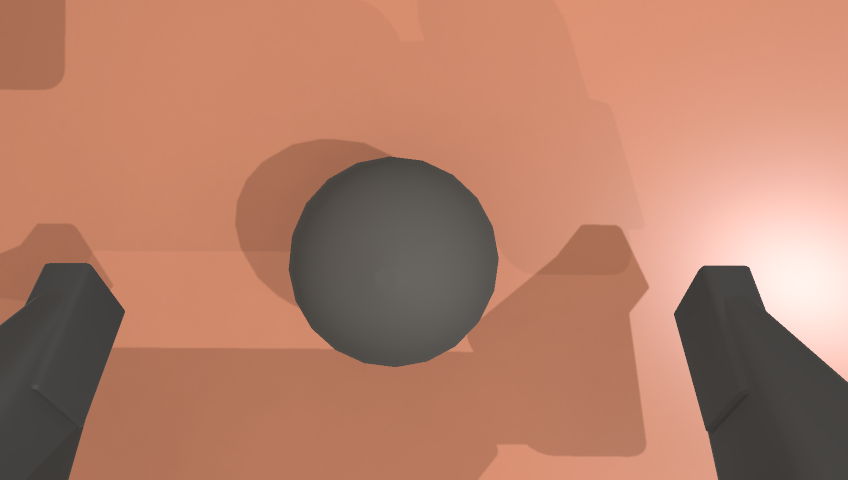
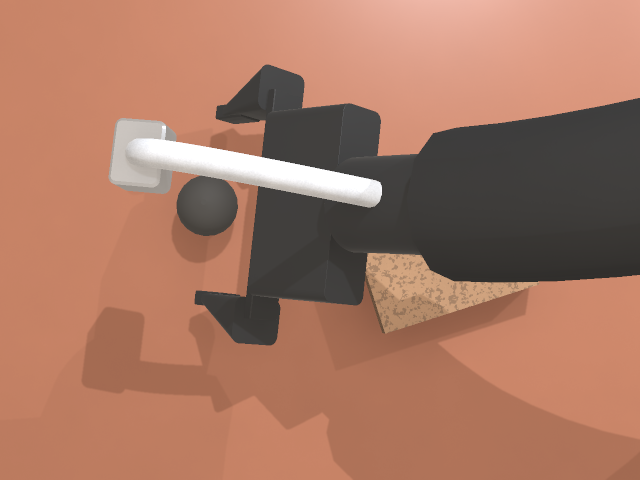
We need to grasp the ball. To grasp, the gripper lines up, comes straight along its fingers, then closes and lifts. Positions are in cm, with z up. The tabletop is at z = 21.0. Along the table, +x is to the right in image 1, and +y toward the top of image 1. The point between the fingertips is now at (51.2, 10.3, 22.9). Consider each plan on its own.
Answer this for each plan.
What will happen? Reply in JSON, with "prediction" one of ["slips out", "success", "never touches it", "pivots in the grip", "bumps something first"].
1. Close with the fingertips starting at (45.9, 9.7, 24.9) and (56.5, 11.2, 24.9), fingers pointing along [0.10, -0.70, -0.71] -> {"prediction": "slips out"}
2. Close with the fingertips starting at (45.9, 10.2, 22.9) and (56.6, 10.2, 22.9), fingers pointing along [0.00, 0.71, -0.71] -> {"prediction": "success"}
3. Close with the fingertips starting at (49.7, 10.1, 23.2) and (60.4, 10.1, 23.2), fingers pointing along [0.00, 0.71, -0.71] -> {"prediction": "bumps something first"}
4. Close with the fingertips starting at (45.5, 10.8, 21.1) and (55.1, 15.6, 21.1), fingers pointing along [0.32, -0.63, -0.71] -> {"prediction": "bumps something first"}
